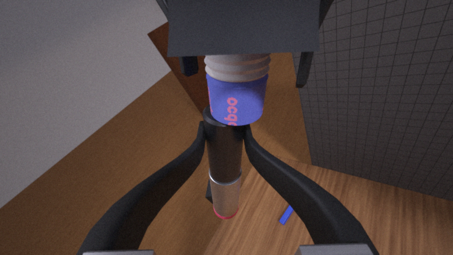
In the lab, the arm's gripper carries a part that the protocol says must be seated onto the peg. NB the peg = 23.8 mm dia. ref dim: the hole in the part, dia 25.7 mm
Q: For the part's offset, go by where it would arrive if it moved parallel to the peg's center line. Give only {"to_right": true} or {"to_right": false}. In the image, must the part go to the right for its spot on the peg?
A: {"to_right": false}

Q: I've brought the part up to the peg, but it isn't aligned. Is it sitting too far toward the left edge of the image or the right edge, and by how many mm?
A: The right edge, 6.8 mm

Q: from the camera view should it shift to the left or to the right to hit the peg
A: to the left
